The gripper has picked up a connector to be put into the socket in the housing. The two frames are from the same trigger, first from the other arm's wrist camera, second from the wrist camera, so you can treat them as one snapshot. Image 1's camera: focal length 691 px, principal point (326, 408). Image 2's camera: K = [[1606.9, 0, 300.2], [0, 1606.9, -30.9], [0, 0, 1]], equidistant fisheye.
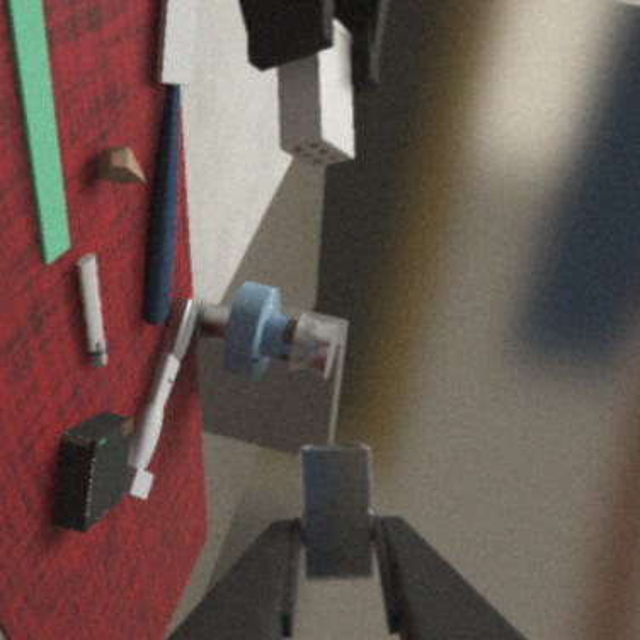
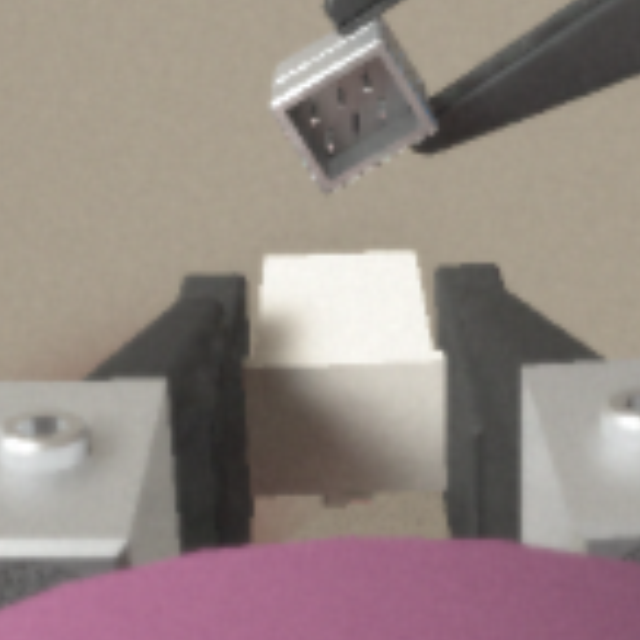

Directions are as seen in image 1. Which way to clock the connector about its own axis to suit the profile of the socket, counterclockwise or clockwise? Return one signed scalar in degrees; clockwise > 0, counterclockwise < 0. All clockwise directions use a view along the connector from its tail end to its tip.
-29.4

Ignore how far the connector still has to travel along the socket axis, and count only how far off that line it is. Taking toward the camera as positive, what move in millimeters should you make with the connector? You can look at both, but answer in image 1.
3.7 mm

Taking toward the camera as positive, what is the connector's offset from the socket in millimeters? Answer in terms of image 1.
-3.7 mm

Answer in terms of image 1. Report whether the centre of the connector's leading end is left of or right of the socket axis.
left

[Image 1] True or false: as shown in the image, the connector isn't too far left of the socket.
False
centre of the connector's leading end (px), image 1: (317, 154)
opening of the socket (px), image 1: (334, 446)
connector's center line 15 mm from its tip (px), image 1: (315, 87)
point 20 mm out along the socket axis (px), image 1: (330, 354)
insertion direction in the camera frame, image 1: [0.04, 1.00, -0.01]
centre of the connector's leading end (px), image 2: (341, 306)
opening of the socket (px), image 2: (353, 118)
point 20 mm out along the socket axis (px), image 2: (357, 156)
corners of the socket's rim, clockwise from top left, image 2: (283, 110), (378, 53), (423, 125), (329, 181)
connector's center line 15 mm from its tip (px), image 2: (343, 365)
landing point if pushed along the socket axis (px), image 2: (335, 140)
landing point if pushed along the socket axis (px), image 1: (328, 445)
